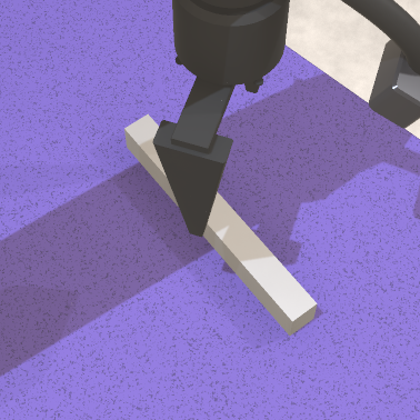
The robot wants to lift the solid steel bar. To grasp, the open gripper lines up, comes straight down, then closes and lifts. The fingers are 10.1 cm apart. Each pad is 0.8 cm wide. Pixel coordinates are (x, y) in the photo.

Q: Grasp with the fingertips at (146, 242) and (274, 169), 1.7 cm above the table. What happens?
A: It's held firmly, and lifts cleanly.
